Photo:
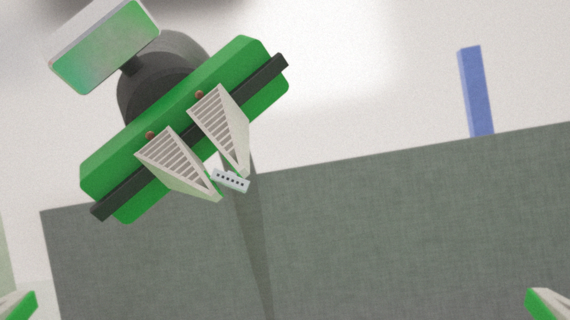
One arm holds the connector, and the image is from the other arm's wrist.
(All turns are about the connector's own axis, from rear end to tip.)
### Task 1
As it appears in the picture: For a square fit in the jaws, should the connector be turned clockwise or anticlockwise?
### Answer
clockwise
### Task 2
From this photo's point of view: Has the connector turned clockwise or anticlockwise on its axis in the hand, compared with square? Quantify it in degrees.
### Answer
anticlockwise, 28°
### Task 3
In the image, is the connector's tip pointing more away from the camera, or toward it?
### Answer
toward
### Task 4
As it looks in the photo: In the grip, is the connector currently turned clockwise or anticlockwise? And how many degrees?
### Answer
anticlockwise, 28°
